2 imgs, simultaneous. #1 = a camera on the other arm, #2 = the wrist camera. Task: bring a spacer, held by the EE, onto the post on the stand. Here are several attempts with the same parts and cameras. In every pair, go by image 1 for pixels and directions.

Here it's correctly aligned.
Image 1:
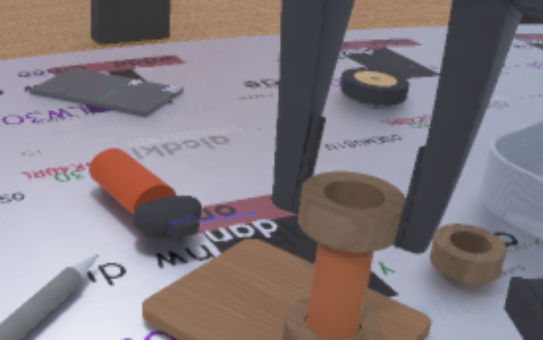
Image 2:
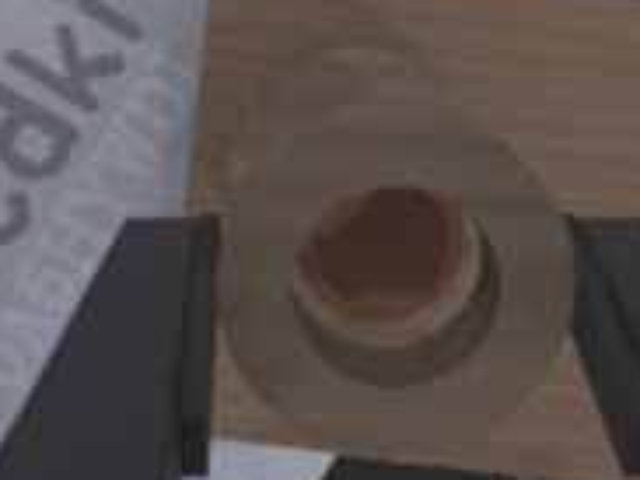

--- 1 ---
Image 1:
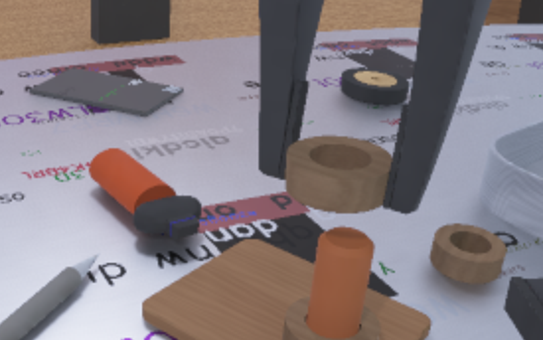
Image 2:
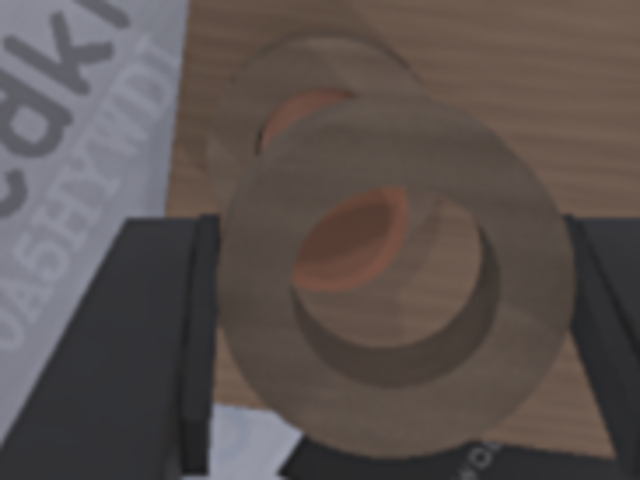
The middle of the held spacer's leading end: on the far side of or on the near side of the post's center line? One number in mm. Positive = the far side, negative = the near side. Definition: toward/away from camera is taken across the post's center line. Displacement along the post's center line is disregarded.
1
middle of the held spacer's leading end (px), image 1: (337, 189)
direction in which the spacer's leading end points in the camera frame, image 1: [0.00, 0.87, 0.49]
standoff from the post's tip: 15 mm

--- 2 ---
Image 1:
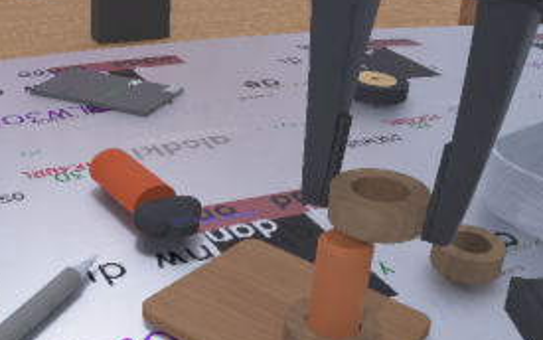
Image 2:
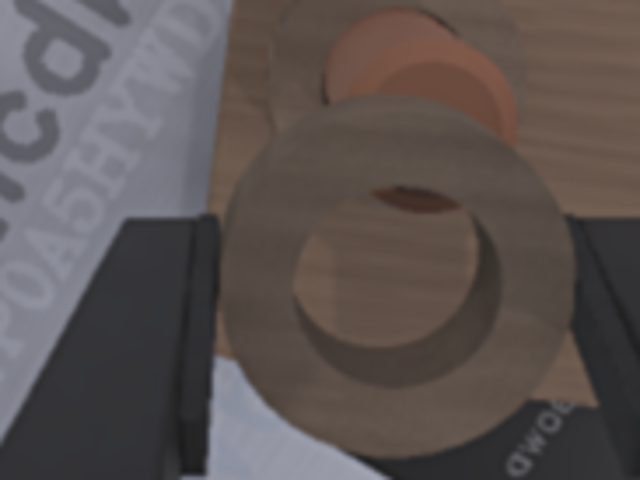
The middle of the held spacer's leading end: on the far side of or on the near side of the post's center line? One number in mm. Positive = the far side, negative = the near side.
10
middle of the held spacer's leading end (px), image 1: (377, 219)
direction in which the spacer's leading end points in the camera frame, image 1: [0.00, 0.88, 0.47]
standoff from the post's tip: 3 mm

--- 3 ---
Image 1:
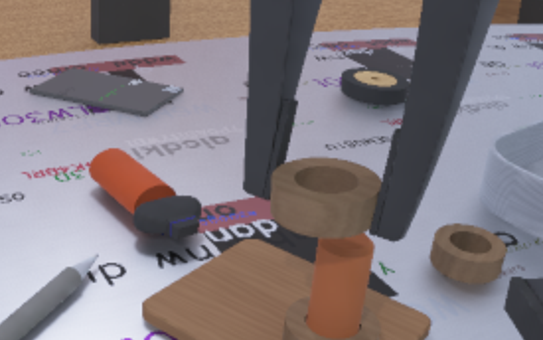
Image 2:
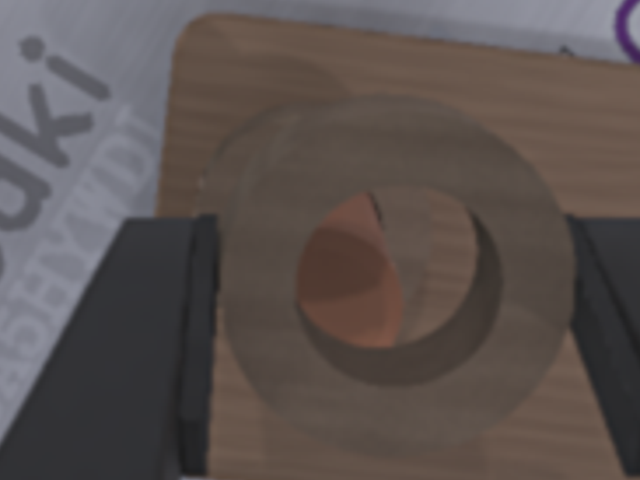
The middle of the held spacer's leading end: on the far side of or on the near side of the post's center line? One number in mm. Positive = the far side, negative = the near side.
-7
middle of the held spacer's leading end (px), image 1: (324, 212)
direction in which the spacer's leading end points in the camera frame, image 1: [0.01, 0.88, 0.48]
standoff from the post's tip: 11 mm

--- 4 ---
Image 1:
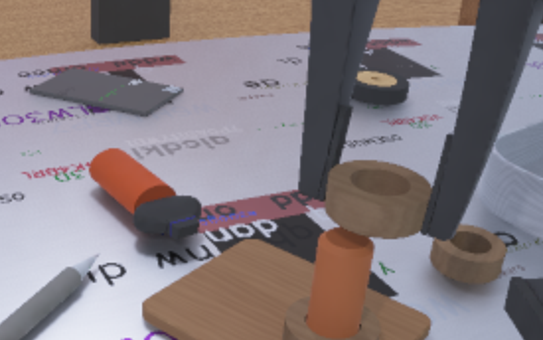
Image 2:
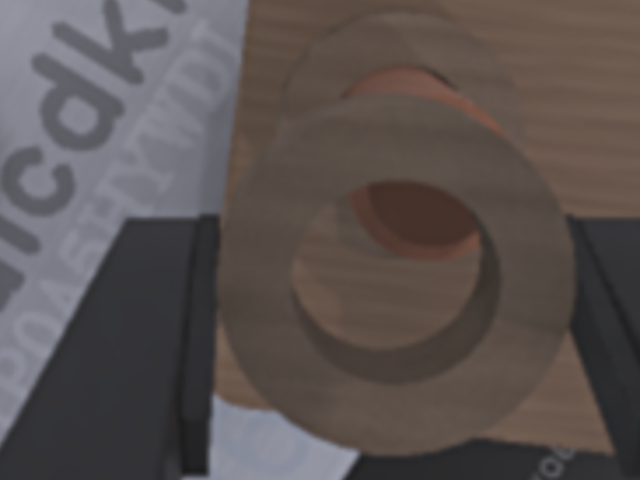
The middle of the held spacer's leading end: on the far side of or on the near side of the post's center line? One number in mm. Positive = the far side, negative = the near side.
4
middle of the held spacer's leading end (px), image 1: (375, 213)
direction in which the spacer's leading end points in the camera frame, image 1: [-0.04, 0.87, 0.49]
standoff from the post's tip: 8 mm
